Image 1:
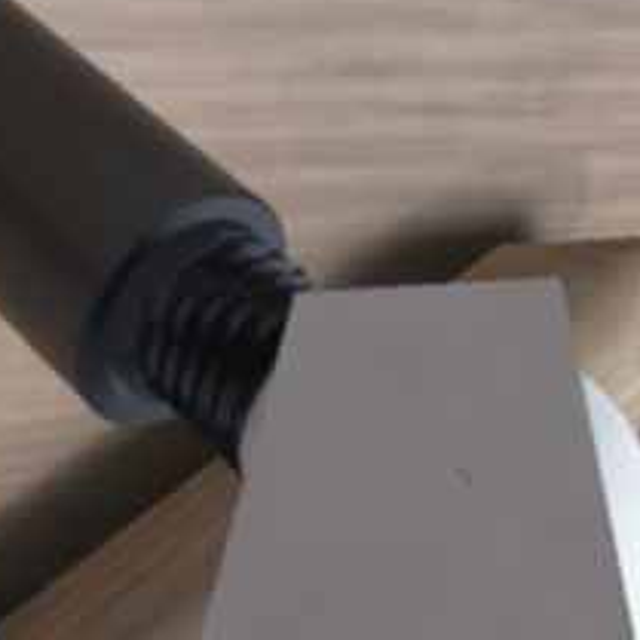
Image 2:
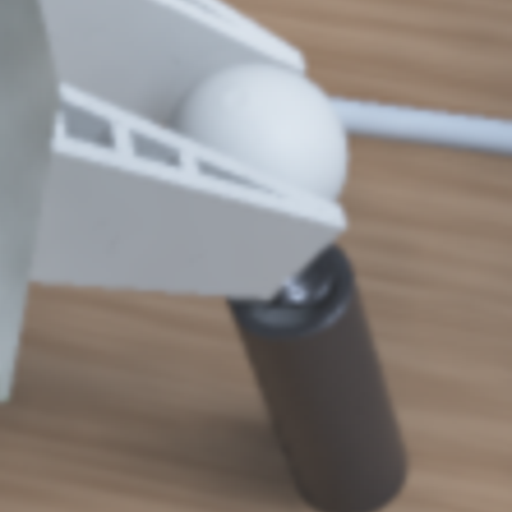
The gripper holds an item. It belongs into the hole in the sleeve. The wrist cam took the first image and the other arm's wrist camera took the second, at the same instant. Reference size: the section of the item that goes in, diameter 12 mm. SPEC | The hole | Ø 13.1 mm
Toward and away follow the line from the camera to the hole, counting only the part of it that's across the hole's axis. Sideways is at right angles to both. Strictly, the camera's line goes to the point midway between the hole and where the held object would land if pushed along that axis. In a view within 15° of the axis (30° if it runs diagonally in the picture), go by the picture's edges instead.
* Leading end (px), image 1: [205, 310]
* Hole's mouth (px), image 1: [187, 310]
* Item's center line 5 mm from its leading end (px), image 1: [250, 351]
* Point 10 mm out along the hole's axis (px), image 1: [279, 392]
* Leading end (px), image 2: [291, 274]
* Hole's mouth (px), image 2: [289, 283]
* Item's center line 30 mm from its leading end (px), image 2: [247, 134]
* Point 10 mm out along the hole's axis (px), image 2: [274, 239]
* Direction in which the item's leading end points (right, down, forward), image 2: [0.06, 0.57, 0.82]
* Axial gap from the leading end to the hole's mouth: 1.3 mm
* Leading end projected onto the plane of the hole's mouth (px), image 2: [293, 279]
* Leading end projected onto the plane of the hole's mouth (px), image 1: [194, 301]
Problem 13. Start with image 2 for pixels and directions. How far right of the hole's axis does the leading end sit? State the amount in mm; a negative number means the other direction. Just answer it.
+0.6
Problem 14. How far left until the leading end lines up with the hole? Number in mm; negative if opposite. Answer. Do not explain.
+0.6
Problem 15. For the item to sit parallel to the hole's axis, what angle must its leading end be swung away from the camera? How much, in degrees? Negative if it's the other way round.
0
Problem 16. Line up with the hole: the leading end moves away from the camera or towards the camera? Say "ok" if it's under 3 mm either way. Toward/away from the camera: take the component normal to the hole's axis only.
ok
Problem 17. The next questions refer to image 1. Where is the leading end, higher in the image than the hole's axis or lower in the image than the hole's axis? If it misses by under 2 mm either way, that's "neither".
neither
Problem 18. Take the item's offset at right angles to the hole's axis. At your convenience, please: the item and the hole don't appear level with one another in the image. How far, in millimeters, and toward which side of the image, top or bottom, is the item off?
Toward the top, 0.7 mm
